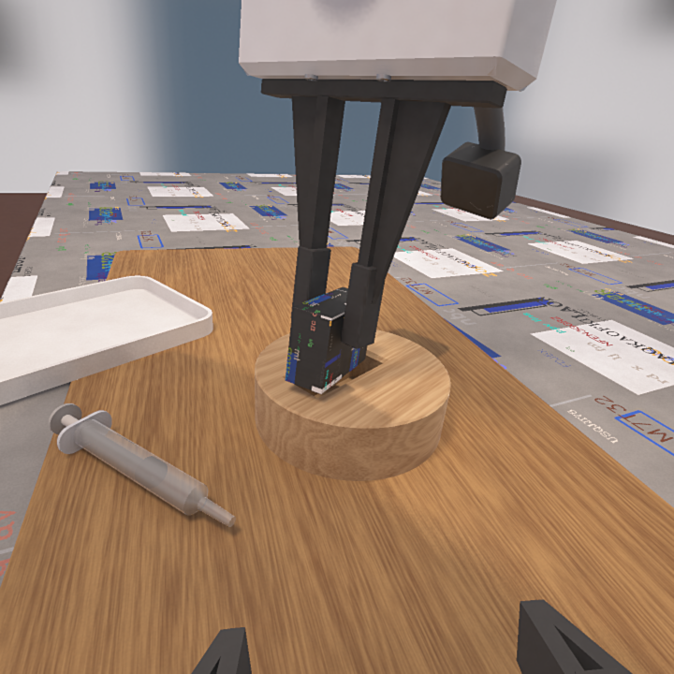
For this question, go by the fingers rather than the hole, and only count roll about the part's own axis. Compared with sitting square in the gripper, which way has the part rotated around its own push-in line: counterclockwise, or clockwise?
It has rotated counterclockwise, by 15.3 degrees.
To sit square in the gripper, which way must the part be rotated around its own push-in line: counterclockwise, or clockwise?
It must be rotated clockwise, by 15.3 degrees.
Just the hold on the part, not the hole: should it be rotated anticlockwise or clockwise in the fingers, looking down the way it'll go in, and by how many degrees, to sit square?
Clockwise, 15.3°
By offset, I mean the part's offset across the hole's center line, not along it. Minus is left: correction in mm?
4.8 mm
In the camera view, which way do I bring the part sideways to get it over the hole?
To the right
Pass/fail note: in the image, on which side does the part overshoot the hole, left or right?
Left
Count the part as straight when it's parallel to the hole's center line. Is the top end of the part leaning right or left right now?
Right
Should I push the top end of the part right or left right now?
Left
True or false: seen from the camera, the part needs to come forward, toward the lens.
False
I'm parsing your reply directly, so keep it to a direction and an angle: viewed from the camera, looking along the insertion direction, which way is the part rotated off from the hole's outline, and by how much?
counterclockwise 15.3°
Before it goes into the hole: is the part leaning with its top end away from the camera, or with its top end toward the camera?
away
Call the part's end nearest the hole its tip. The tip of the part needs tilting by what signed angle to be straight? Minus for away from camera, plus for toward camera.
-5.3°
